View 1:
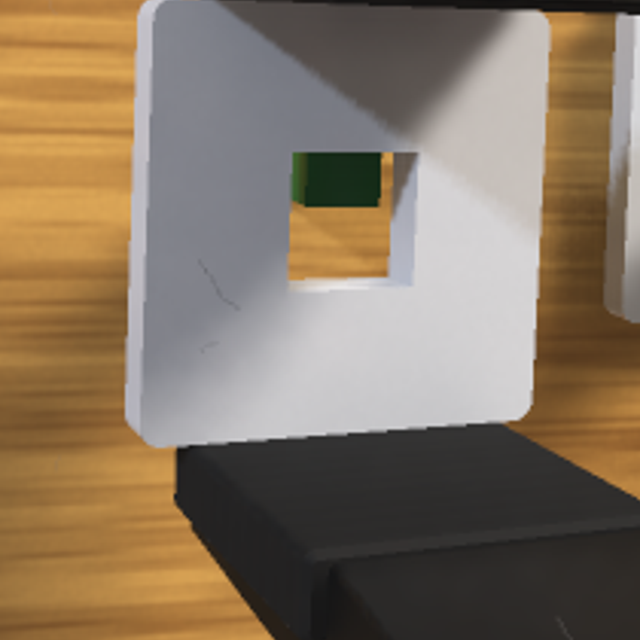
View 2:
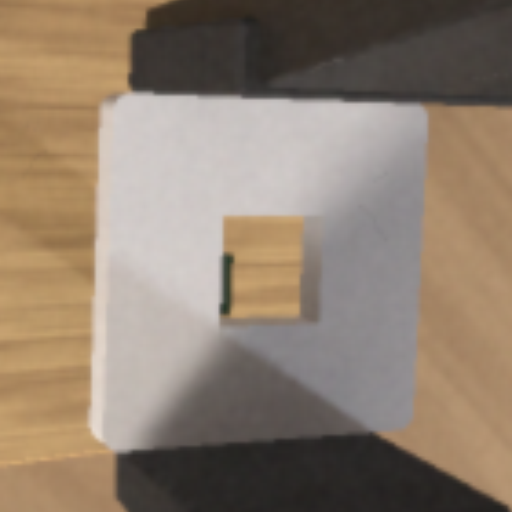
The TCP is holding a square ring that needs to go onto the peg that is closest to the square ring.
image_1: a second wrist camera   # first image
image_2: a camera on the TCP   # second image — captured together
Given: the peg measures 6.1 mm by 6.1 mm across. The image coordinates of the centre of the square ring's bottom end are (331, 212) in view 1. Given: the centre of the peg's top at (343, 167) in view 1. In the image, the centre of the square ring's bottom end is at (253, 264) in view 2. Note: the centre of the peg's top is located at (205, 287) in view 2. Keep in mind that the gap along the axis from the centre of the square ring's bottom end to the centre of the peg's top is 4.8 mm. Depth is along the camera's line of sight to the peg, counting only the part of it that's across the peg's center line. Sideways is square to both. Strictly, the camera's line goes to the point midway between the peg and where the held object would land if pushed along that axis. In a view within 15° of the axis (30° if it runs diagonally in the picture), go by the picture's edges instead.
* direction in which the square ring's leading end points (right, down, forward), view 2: [-0.35, -0.07, 0.93]
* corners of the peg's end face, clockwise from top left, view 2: (178, 256), (233, 254), (230, 316), (176, 320)
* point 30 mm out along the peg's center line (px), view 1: (495, 226)
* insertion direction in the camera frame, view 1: [-0.23, -0.06, 0.97]
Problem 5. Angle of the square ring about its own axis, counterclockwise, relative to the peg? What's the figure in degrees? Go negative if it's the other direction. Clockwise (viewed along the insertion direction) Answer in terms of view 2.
0
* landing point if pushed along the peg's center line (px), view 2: (227, 257)
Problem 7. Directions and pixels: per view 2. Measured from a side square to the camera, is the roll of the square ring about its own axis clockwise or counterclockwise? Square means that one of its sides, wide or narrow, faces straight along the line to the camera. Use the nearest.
counterclockwise
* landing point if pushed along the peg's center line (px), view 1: (313, 203)
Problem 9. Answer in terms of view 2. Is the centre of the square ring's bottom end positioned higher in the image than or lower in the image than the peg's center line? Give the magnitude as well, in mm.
higher, 3.4 mm
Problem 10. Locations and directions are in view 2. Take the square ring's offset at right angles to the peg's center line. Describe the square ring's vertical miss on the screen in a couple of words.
Too far up
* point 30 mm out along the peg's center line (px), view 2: (407, 355)
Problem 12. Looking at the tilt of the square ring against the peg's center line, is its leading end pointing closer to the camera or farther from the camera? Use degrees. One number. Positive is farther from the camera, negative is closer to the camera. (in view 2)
7
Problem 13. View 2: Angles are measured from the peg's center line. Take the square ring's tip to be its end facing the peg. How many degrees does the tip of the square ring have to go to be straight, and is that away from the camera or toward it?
7°, toward the camera
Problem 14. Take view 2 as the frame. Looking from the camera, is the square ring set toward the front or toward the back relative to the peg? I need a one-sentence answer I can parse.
It is set toward the back.
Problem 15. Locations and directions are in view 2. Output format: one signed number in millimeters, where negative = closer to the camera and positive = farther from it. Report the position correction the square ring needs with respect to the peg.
-1.4
